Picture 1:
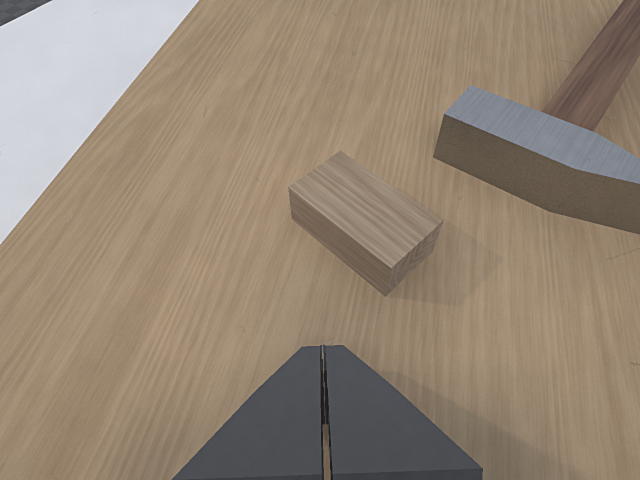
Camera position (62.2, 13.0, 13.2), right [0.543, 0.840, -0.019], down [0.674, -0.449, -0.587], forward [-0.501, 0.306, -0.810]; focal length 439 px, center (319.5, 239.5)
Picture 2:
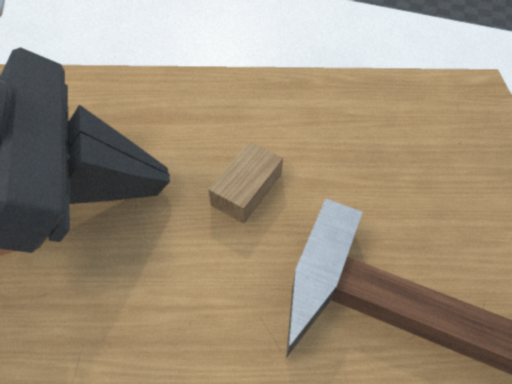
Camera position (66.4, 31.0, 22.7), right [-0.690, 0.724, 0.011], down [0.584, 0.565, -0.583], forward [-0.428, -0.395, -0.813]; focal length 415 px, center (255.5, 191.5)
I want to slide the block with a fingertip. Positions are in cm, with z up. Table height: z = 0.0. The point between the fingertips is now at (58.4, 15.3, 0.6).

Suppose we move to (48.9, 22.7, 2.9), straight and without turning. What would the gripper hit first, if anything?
The block

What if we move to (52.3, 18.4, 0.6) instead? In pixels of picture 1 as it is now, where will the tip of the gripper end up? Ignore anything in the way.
(303, 193)
